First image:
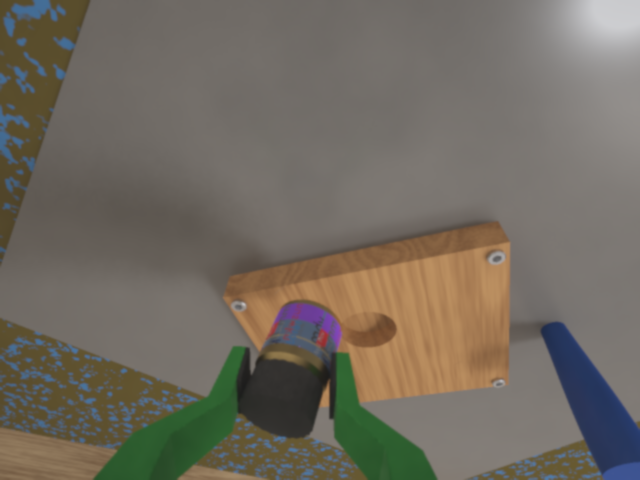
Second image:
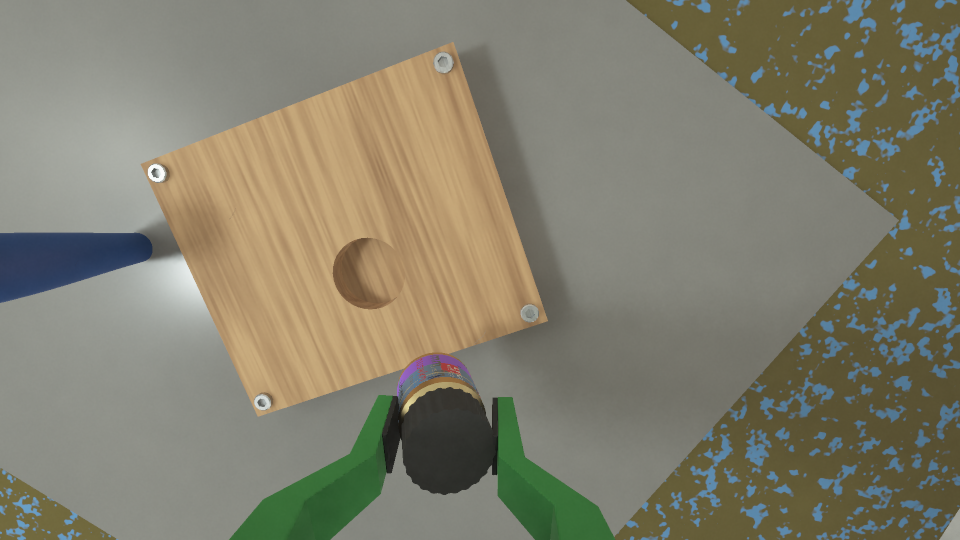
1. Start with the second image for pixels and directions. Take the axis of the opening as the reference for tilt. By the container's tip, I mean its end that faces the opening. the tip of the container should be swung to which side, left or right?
right
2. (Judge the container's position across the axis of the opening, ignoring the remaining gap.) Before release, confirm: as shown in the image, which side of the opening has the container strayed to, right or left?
Right
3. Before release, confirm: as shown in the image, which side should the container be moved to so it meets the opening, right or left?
Left
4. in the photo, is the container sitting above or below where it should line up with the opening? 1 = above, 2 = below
2
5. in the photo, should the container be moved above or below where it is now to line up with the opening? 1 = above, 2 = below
1
